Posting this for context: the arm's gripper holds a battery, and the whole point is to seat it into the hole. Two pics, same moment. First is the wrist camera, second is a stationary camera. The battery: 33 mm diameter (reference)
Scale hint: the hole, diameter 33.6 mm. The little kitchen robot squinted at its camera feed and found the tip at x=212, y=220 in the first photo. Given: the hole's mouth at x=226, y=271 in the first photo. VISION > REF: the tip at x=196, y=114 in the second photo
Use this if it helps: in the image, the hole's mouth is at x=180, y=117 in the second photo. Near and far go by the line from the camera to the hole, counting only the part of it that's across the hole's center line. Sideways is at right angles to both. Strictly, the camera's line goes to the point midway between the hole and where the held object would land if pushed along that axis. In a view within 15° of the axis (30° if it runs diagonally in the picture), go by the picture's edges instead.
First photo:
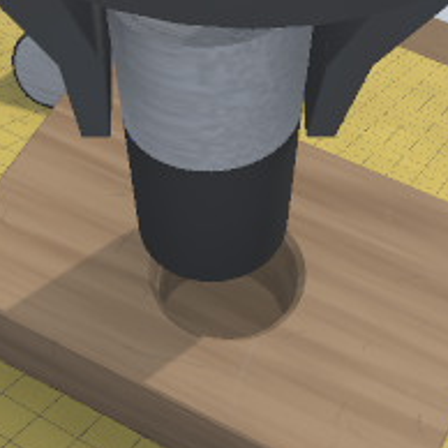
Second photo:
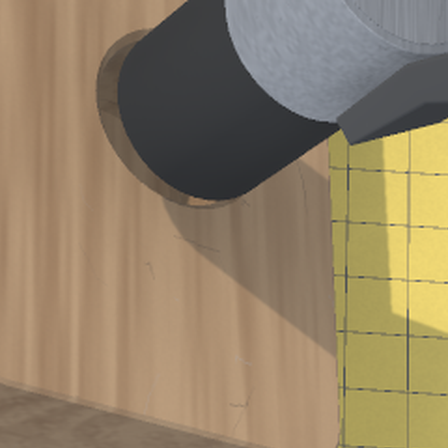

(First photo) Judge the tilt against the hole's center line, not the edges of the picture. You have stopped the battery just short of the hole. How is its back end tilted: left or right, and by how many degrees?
Left, 3°

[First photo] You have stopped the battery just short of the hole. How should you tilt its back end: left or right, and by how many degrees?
Right, 3°

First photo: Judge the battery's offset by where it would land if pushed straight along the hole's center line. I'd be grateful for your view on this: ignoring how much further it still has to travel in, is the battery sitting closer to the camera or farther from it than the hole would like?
farther

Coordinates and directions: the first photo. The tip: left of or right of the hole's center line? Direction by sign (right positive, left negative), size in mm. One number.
-4.1

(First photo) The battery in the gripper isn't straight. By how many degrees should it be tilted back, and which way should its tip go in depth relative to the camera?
3°, tip away from the camera

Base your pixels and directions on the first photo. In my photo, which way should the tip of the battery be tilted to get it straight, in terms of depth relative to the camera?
Away from the camera
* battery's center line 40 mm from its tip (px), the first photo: x=210, y=78
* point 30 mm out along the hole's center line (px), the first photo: x=234, y=192
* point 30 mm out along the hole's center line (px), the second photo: x=277, y=39
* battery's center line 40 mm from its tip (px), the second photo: x=327, y=15
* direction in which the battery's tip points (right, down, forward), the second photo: [-0.46, 0.28, 0.84]
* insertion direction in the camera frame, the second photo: [-0.49, 0.33, 0.81]
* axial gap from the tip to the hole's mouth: 10.9 mm
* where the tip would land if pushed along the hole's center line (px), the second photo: x=162, y=141
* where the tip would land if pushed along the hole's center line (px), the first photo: x=210, y=247

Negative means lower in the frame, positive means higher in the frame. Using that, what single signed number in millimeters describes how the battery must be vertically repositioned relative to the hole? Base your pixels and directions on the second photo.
+1.3 mm

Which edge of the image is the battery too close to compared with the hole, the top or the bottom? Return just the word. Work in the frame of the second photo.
bottom
